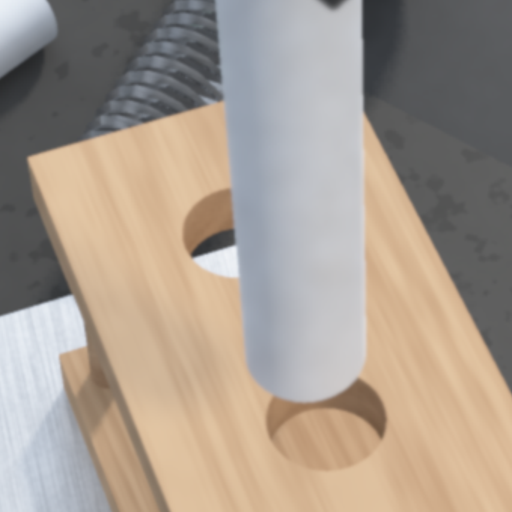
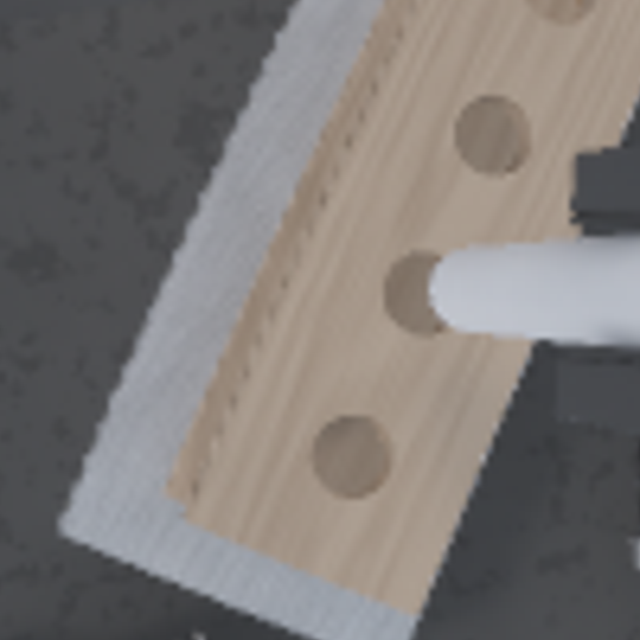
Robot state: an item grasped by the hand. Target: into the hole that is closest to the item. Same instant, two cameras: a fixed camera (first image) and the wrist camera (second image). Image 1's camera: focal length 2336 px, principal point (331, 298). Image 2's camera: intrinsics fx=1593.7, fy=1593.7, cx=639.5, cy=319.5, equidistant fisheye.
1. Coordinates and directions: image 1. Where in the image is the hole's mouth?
(326, 419)
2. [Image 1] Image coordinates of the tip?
(305, 357)
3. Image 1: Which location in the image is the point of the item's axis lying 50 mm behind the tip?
(289, 27)
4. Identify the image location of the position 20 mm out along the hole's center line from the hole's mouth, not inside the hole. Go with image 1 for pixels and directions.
(326, 314)
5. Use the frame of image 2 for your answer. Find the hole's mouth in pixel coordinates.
(423, 293)
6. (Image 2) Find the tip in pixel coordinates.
(468, 289)
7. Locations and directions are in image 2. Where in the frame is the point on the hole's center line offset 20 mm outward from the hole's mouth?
(455, 290)
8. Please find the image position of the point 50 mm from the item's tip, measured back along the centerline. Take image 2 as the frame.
(577, 290)
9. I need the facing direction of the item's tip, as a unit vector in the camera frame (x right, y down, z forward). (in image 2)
[-0.37, -0.02, 0.93]
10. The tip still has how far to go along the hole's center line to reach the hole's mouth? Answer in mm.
16 mm
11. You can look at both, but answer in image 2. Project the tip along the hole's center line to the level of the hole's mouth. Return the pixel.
(443, 292)
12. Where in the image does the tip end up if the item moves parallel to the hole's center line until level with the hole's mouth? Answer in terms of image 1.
(306, 438)
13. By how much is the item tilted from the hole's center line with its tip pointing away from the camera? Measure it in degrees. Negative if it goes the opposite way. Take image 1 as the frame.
-1
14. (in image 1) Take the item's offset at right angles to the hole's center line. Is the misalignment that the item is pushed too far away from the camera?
No
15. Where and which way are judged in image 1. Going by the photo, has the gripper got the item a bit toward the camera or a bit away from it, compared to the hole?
A bit toward the camera, 3 mm.
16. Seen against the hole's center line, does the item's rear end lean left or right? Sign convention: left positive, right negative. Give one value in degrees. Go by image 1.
1
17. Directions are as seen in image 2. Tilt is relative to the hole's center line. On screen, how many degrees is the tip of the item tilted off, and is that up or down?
2°, up
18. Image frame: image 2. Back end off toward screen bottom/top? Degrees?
Toward screen bottom, 2°
